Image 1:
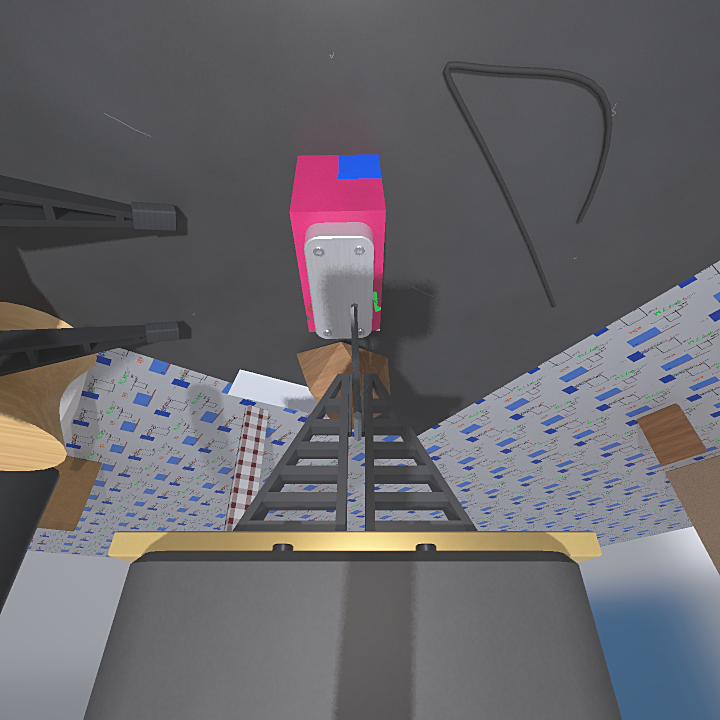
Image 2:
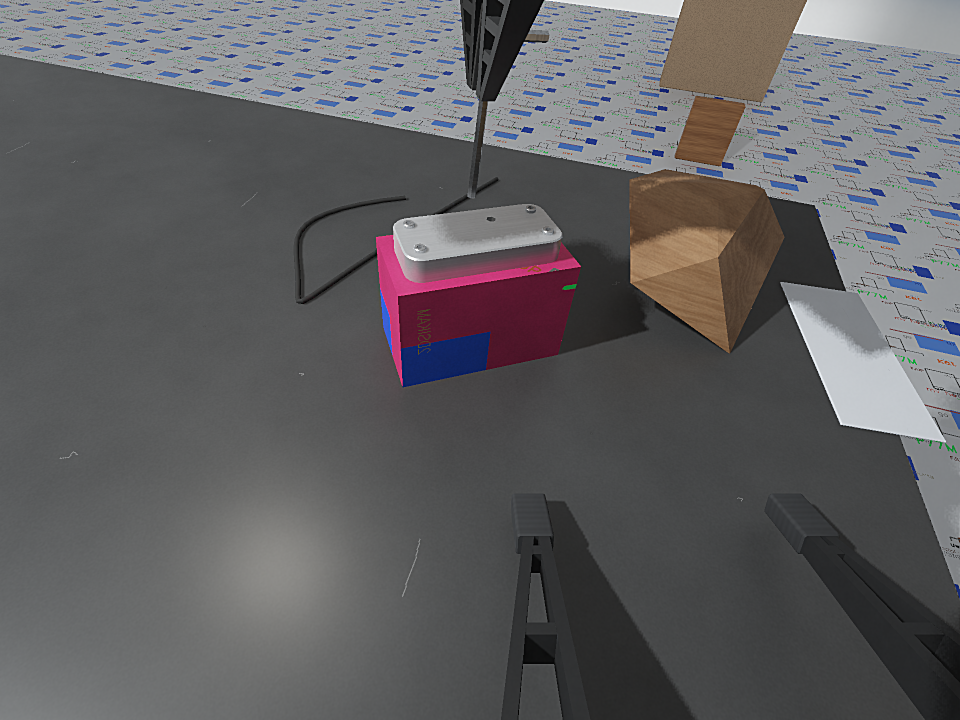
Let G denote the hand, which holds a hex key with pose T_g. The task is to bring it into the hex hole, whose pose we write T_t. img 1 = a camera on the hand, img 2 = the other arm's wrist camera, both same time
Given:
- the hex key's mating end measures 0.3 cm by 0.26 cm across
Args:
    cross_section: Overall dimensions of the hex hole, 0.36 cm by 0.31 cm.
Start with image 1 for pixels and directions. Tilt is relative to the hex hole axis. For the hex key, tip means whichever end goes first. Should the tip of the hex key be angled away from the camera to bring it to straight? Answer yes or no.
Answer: yes
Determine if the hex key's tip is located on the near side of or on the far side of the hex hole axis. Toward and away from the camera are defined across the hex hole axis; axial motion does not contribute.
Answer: near side
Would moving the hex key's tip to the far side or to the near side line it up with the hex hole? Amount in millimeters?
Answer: far side, 8 mm
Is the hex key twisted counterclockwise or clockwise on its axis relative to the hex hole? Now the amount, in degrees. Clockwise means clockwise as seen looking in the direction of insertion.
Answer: Unclear from this view: probably between 9° clockwise and 25° counterclockwise. I'd look again from closer, or from another side.
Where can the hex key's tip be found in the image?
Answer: (353, 308)
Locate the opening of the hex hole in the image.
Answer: (354, 306)
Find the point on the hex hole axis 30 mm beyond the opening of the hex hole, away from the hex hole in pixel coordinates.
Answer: (356, 361)
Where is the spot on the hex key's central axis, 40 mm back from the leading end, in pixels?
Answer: (356, 396)
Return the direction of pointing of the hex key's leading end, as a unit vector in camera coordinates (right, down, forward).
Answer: [-0.04, -0.82, 0.57]
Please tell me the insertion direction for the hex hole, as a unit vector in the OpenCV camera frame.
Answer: [-0.04, -0.78, 0.62]
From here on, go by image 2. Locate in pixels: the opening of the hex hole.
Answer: (491, 219)
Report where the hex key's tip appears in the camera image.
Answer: (471, 196)
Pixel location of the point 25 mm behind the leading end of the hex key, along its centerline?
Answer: (481, 120)
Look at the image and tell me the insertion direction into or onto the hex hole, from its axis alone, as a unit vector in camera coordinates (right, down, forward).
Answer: [-0.06, 0.70, 0.71]
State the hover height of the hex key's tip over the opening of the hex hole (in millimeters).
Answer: 10 mm
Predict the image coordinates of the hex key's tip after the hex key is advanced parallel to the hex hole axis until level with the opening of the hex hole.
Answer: (469, 222)
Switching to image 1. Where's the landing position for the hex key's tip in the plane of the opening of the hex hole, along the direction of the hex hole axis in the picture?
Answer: (353, 292)
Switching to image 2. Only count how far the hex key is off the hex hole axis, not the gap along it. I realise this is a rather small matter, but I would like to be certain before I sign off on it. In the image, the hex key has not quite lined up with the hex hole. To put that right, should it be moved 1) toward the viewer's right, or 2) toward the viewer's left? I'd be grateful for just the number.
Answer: 1
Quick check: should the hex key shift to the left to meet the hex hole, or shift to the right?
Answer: It should shift to the right.
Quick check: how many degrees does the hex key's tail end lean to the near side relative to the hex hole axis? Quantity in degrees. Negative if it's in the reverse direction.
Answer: -1
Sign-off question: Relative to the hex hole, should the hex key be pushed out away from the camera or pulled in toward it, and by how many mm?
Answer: Out away from the camera, 3 mm
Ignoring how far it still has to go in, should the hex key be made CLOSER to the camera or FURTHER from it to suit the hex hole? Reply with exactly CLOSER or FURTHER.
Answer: FURTHER
